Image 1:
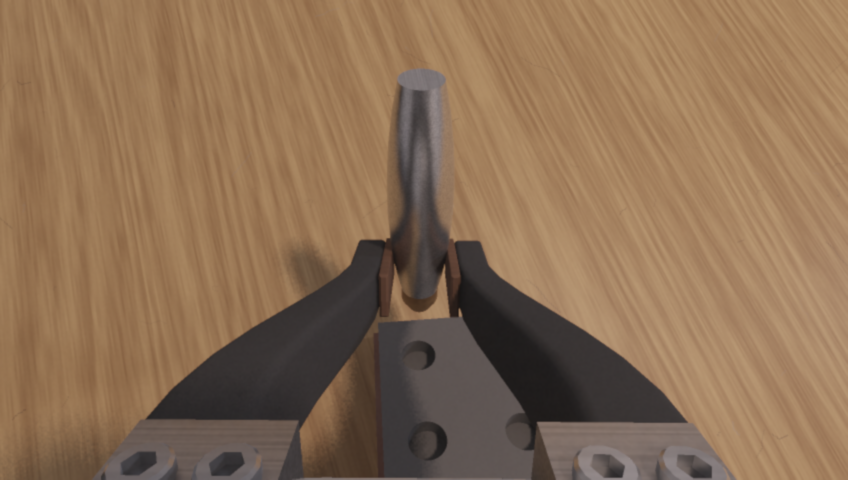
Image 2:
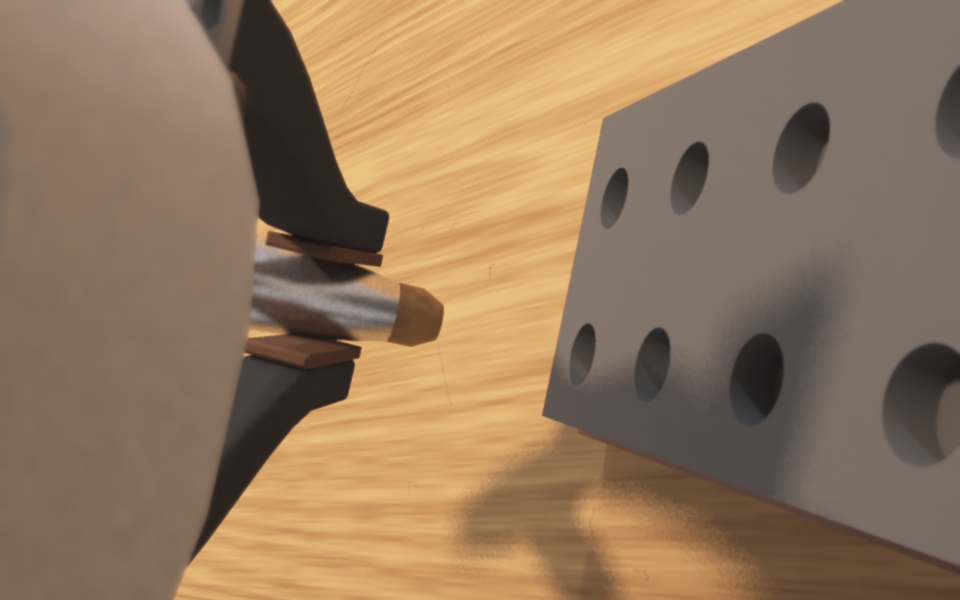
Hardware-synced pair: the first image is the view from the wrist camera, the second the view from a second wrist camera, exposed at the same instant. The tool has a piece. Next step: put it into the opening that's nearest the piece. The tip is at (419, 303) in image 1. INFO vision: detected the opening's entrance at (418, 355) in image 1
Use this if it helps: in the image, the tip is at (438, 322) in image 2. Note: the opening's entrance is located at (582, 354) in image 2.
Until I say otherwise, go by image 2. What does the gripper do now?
It's lined up and straight, so guide it straight in.
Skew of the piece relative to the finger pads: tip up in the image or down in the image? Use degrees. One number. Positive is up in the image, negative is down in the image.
0
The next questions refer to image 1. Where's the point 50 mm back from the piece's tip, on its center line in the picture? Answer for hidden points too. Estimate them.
(420, 157)
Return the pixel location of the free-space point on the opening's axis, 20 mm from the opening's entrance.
(418, 317)
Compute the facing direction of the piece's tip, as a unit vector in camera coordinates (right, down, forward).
[-0.01, 0.72, 0.69]
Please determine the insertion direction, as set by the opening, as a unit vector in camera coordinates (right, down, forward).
[-0.01, 0.72, 0.69]
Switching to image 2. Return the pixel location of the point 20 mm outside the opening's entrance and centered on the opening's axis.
(474, 330)
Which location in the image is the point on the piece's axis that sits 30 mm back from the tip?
(260, 283)
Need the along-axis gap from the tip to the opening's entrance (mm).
26.5 mm
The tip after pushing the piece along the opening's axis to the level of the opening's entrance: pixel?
(582, 353)
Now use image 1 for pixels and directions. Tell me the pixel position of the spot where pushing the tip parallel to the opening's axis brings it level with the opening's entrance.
(418, 355)
